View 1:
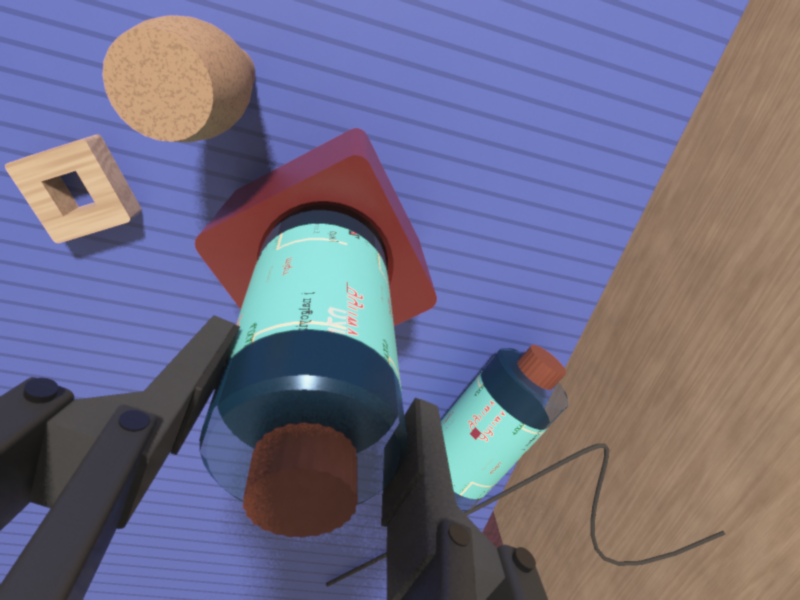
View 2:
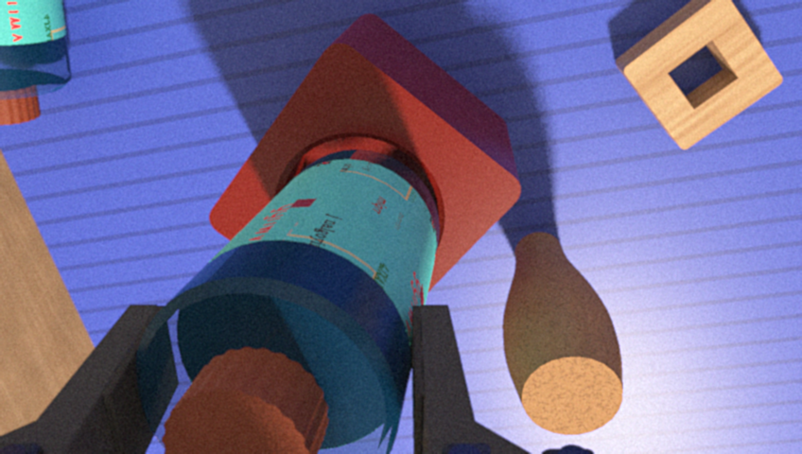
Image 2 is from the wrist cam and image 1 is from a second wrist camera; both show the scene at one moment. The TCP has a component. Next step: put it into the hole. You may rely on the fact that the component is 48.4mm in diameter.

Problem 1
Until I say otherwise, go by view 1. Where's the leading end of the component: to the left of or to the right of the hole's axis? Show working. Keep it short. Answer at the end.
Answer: Leading end at (323, 266), hole at (326, 267)
Gap along the axis ≈ 3.4 mm
Pushed straight in, it lands at (324, 262)
Its miss has a component of 2.3 px to the left
Scale that way ≈ 2.55 px/mm
Offset = 2.3 / 2.55 = 0.9 mm
=> Left
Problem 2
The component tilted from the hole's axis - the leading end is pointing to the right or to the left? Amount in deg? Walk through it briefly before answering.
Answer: Leading end at (323, 266)
50 mm back along its center line: (316, 346)
If it were straight, that would be at (313, 333)
The difference has a component of 4.5 px to the right
At about 3.35 px/mm, that's 4.5 / 3.35 = 1.3 mm
Its back end leans asin(1.3 / 50) = 1° that way, so its leading end points to the left
=> 1° left
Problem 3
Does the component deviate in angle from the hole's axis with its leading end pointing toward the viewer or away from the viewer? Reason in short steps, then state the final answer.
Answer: Leading end at (323, 266)
50 mm back along its center line: (316, 346)
If it were straight, that would be at (313, 333)
The difference has a component of 13.1 px away from the viewer
At about 2.8 px/mm, that's 13.1 / 2.8 = 4.7 mm
Its back end leans asin(4.7 / 50) = 5° that way, so its leading end points toward the viewer
=> Toward
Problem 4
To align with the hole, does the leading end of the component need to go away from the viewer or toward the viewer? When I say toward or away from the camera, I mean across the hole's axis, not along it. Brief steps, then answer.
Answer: View 1: leading end at (323, 266), hole at (326, 267)
View 2: leading end at (361, 224), hole at (358, 216)
Let g be the gap along the axis, d the offset away from view 1's camera, and s the offset to the right in view 1
s ≈ -0.9 mm
In view 1 it looks -0.1 mm out along the axis: 0.41 g + 0.91 d + 0.01 s = -0.1
In view 2 it looks 2.3 mm out along the axis: 0.44 g - 0.75 d + 0.5 s = 2.3
Solving: g = 3.4 mm, d = -1.6 mm
=> Away
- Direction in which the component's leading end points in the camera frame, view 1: [-0.08, -0.55, 0.83]
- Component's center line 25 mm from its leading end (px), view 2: (343, 256)
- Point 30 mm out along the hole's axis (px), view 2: (342, 262)
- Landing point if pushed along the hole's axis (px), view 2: (362, 220)
